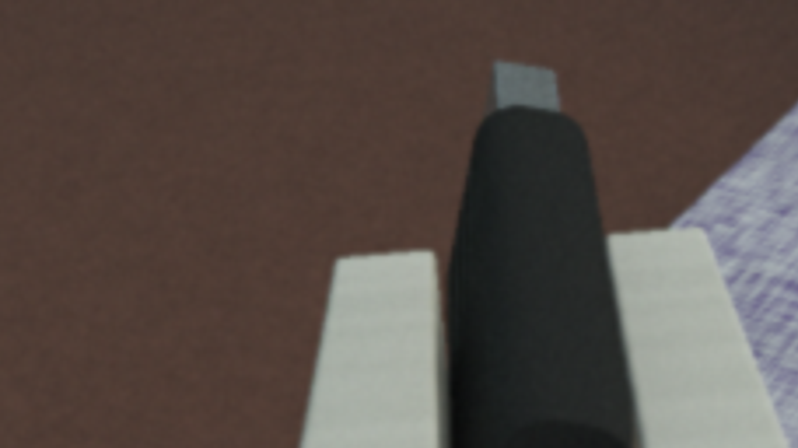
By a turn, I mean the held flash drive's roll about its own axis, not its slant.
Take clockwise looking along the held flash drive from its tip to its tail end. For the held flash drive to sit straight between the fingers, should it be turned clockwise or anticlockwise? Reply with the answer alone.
Clockwise
